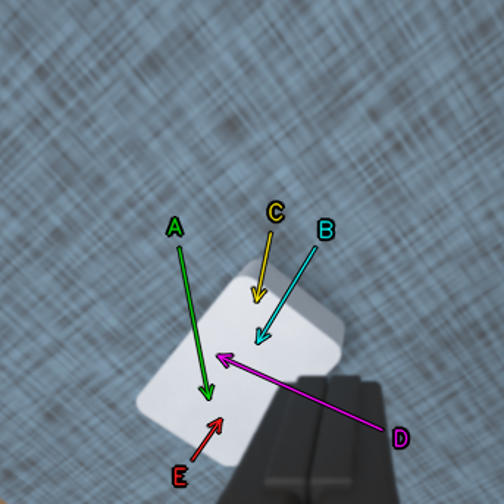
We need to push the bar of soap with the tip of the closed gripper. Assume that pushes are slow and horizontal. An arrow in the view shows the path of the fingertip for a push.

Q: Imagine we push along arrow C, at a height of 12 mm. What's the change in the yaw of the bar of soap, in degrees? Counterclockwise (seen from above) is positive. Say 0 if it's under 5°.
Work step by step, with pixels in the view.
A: The push goes from [270, 232] to [256, 300].
In the view, it goes mostly down.
The center of mass is at [243, 365].
The push's line passes through the center of mass.
Pushing down, through the center of mass, slides it with almost no turn.
Answer: 0
